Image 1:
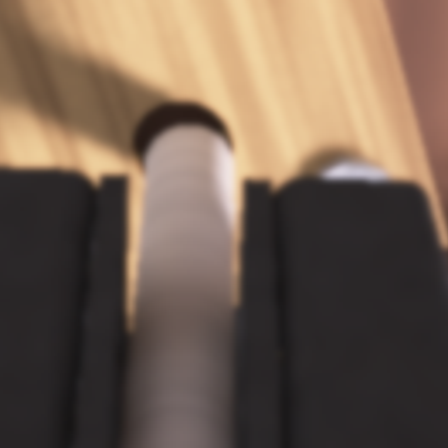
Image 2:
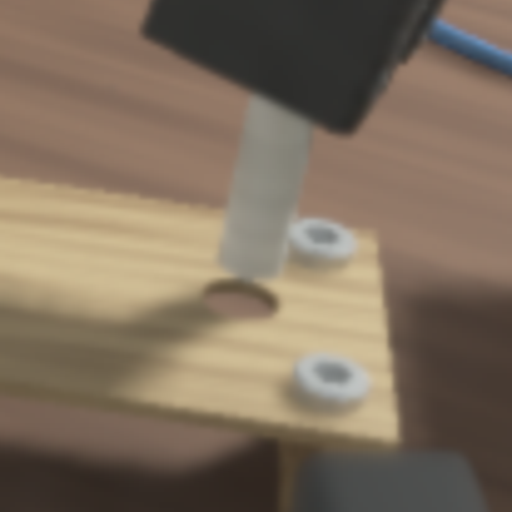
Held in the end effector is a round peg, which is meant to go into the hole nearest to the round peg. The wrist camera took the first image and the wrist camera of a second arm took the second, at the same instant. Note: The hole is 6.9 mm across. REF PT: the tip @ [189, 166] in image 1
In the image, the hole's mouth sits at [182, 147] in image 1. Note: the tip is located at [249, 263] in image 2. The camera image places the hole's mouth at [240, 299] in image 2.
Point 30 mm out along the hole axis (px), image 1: [174, 364]
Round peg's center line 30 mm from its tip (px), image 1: [180, 396]
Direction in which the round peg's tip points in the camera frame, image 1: [-0.02, -0.45, 0.89]
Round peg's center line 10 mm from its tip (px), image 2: [271, 162]
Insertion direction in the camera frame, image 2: [-0.09, 0.84, 0.54]
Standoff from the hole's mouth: 3.4 mm
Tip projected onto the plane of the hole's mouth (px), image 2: [242, 296]
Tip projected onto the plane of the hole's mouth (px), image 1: [189, 147]
